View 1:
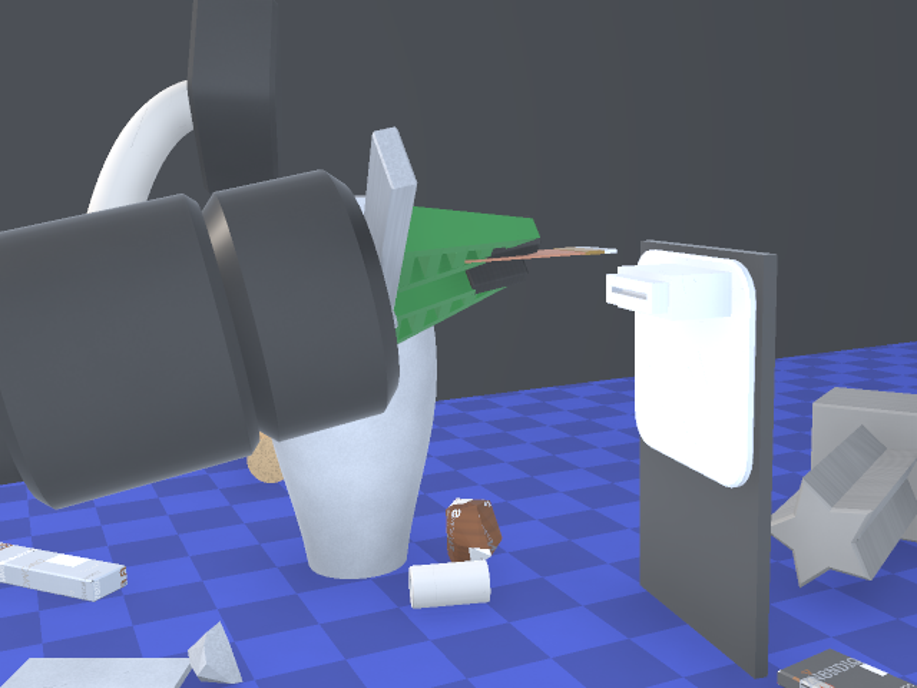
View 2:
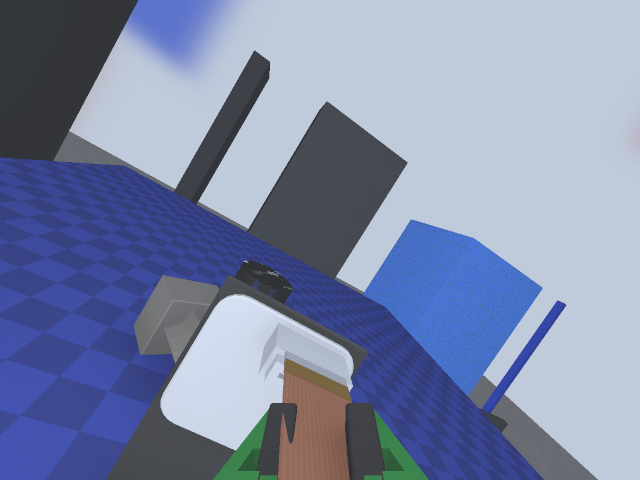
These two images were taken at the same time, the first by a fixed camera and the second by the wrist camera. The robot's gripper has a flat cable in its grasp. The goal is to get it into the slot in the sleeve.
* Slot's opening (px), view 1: (627, 293)
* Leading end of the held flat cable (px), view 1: (599, 249)
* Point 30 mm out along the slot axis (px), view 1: (532, 299)
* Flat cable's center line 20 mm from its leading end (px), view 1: (536, 253)
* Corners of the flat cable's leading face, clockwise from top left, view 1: (583, 246), (617, 249), (617, 252), (583, 249)
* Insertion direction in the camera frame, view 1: [0.96, -0.07, 0.28]
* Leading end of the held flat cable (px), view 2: (315, 366)
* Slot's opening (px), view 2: (307, 389)
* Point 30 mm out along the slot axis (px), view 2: (311, 471)
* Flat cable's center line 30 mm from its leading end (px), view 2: (325, 450)
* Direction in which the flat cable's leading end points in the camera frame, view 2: [-0.10, -0.16, 0.98]
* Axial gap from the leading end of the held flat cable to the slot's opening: 0.0068 m
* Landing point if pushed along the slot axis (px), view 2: (314, 354)
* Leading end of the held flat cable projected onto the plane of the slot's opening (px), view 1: (620, 248)
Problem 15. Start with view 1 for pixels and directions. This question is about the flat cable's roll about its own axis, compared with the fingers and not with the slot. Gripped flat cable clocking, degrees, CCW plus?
-30.7°
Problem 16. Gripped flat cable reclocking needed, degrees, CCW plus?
+30.7°
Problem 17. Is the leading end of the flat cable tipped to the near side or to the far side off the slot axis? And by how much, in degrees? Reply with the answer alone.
Far side, 0.9 degrees
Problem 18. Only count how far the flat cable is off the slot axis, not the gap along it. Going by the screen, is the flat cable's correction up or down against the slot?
The correction is down on the screen.
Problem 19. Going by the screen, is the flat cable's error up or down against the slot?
The error is up on the screen.
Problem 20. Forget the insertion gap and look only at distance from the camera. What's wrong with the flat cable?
Too far from the camera.
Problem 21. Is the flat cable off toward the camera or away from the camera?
away from the camera
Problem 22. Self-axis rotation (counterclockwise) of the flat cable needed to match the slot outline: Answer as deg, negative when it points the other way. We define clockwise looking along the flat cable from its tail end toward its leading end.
-1.3
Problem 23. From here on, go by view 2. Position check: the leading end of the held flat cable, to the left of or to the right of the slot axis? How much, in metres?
Right, 0.0037 m
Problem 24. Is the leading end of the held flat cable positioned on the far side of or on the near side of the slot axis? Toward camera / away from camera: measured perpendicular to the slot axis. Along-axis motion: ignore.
Near side
